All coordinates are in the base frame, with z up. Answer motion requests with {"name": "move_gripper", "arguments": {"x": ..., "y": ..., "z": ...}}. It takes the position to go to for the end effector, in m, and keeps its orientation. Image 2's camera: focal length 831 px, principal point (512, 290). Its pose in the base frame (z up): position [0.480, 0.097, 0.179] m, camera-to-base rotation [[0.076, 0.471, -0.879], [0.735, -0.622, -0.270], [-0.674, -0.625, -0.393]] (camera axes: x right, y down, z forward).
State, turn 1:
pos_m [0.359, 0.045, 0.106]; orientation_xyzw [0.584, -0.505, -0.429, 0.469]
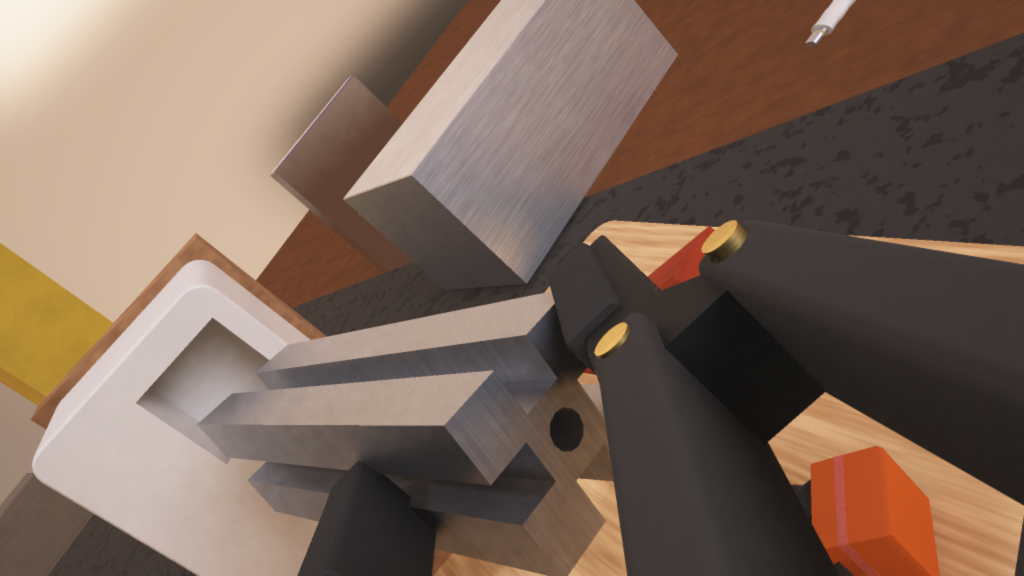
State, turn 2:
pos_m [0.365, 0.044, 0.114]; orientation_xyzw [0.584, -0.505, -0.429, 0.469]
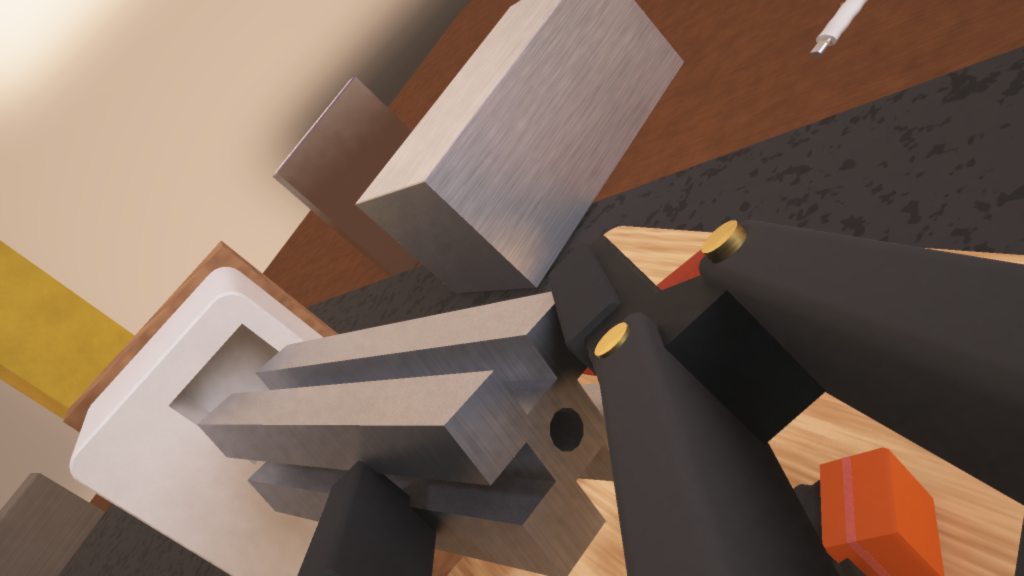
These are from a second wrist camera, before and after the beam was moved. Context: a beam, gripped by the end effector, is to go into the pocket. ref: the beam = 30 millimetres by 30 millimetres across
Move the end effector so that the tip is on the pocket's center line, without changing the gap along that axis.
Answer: {"name": "move_gripper", "arguments": {"x": 0.367, "y": 0.039, "z": 0.118}}
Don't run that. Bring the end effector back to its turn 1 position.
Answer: {"name": "move_gripper", "arguments": {"x": 0.359, "y": 0.045, "z": 0.106}}
